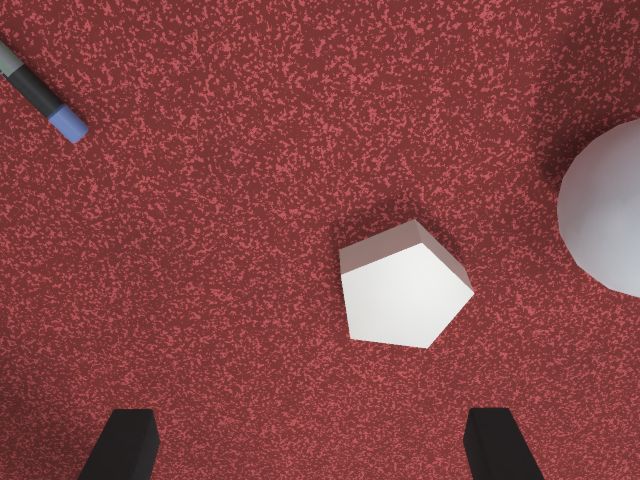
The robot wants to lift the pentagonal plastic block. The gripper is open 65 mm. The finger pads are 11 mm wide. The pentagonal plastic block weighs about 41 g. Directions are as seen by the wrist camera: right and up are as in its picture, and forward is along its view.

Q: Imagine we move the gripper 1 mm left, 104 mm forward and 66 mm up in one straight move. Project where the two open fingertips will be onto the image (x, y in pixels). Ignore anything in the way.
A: [231, 171] and [394, 171]

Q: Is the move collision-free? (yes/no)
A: yes
